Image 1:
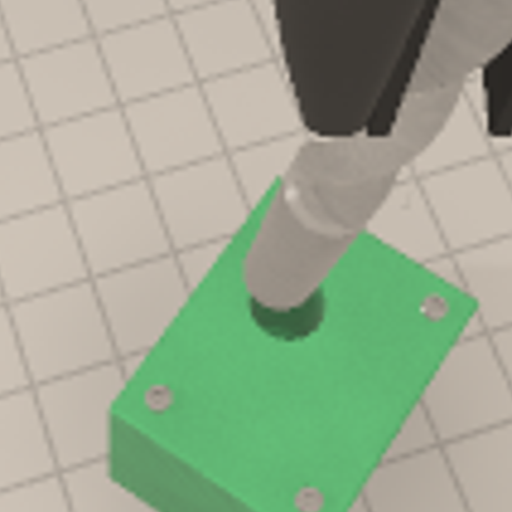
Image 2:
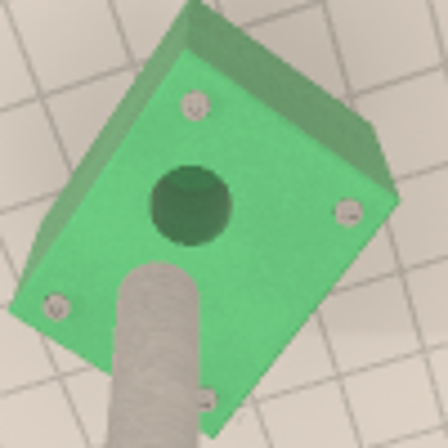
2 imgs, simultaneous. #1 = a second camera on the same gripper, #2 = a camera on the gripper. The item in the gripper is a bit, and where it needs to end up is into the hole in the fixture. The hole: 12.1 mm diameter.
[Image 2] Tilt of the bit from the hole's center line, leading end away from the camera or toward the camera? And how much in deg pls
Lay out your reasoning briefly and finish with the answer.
Leading end at (158, 292)
30 mm back along its center line: (152, 434)
If it were straight, that would be at (147, 392)
The difference has a component of 43.9 px away from the camera
At about 7.9 px/mm, that's 43.9 / 7.9 = 5.6 mm
Its tail end leans asin(5.6 / 30) = 11° that way, so its leading end points toward the camera
Answer: 11 degrees toward

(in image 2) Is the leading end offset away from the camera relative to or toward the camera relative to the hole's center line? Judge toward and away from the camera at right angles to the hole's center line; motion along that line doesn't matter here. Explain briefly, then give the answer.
Image 2: leading end at (158, 292), hole at (190, 206)
Image 1: leading end at (279, 273), hole at (287, 303)
Let g be the gap along the axis, d the offset away from image 2's camera, and s the offset to the right in image 2
s ≈ -3.3 mm
In image 2 it looks 11.4 mm out along the axis: 0.31 g + 0.95 d + 0.03 s = 11.4
In image 1 it looks 3.7 mm out along the axis: 0.37 g - 0.91 d + 0.19 s = 3.7
Solving: g = 23.0 mm, d = 4.6 mm
Answer: away

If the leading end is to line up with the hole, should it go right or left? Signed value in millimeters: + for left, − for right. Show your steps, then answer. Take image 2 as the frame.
Leading end at (158, 292), hole at (190, 206)
Gap along the axis ≈ 23.1 mm
Pushed straight in, it lands at (165, 234)
Its miss has a component of 22.7 px left
Scale that way ≈ 6.87 px/mm
Offset = 22.7 / 6.87 = 3.3 mm
Answer: -3.3
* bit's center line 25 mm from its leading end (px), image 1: (304, 233)
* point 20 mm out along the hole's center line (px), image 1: (302, 253)
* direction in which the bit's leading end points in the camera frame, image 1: [-0.02, 0.24, 0.97]
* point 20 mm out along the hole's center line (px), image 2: (187, 254)
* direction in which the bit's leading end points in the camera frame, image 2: [-0.02, -0.63, 0.78]
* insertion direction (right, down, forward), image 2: [0.00, -0.47, 0.88]
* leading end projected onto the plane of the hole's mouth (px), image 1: (264, 329)

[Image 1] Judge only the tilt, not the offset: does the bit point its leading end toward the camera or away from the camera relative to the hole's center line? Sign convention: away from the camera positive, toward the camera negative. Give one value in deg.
10

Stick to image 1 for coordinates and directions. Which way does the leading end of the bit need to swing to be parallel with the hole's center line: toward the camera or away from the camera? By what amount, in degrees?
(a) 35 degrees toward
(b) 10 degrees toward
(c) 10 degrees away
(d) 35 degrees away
b
